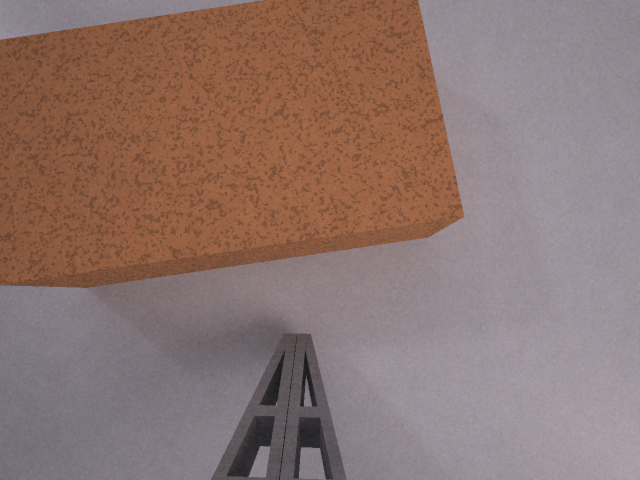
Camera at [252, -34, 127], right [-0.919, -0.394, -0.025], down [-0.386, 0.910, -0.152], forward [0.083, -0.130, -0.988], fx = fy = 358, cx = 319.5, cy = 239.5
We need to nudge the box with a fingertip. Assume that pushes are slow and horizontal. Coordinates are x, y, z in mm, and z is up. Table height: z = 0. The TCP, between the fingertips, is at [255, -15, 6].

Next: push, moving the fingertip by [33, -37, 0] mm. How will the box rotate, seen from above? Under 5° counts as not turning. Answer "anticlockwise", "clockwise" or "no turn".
no turn

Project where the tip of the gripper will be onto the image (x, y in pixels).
[254, 205]

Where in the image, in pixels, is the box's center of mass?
[233, 148]

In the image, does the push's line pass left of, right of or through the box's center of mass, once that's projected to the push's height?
Through it

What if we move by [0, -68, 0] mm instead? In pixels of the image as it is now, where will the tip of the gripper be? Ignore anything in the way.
[375, 162]
